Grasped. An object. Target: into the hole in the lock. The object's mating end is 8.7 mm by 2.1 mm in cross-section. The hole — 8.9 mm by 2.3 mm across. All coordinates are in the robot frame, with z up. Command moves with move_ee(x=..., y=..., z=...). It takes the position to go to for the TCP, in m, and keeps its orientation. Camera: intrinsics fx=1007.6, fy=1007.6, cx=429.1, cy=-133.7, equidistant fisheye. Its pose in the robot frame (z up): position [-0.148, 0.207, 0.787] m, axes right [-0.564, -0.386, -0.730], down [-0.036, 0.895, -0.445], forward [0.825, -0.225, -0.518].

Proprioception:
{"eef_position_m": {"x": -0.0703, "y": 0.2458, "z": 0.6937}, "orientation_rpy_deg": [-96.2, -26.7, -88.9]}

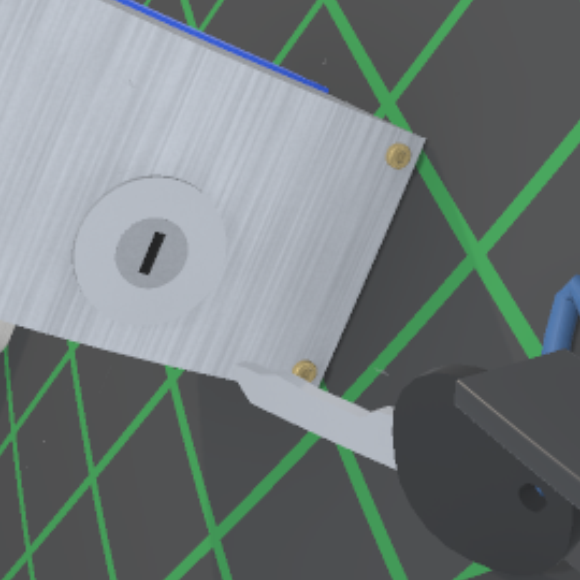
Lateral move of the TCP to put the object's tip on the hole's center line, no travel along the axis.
move_ee(x=-0.0703, y=0.2430, z=0.6938)
